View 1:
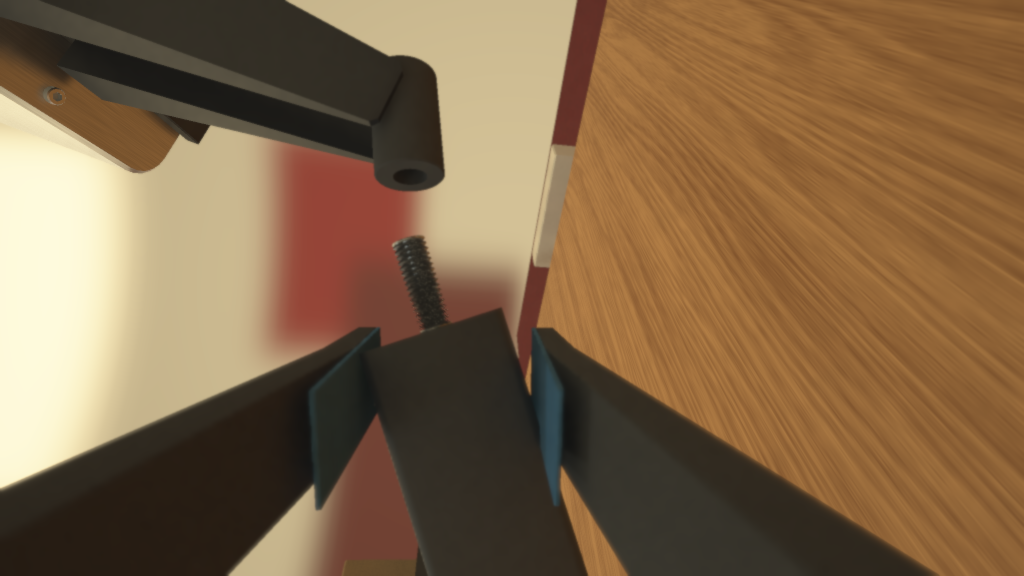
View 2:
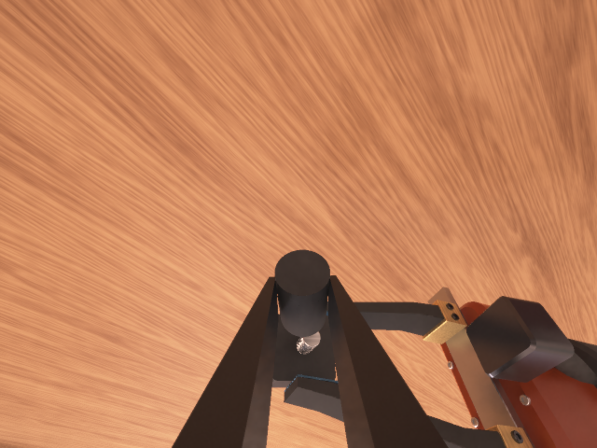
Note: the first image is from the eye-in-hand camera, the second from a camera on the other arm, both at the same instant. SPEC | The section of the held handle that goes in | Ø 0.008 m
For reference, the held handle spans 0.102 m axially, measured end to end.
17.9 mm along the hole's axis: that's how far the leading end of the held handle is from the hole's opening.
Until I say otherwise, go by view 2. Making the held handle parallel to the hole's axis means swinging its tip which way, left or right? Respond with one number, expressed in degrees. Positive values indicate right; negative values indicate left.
-9
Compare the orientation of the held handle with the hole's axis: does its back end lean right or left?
Left
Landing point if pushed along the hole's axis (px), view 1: (403, 170)
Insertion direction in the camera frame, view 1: [-0.11, -0.97, 0.22]
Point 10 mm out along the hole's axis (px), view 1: (412, 214)
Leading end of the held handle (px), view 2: (311, 337)
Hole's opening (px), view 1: (410, 177)
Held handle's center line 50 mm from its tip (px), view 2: (296, 354)
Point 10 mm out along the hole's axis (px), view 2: (303, 326)
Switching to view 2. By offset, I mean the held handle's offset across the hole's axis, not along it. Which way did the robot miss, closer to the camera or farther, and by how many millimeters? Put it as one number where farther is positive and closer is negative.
-1 mm
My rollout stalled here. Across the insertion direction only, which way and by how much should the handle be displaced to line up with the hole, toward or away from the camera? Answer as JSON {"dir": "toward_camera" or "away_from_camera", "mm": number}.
{"dir": "away_from_camera", "mm": 1}
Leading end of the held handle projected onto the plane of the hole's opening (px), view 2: (312, 317)
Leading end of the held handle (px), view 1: (408, 240)
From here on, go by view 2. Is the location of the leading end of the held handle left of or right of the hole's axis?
Right
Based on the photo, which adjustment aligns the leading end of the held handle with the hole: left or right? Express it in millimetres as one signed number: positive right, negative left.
-4
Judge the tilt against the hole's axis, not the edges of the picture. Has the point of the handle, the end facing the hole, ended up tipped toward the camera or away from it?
Toward the camera
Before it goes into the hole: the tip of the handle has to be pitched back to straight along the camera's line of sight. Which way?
Away from the lens
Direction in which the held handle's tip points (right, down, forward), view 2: [0.13, -0.54, -0.83]
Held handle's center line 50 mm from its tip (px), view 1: (474, 447)
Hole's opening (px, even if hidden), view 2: (303, 314)
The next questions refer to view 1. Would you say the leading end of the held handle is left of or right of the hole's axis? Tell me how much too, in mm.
Left, 1 mm
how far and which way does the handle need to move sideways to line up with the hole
1 mm right
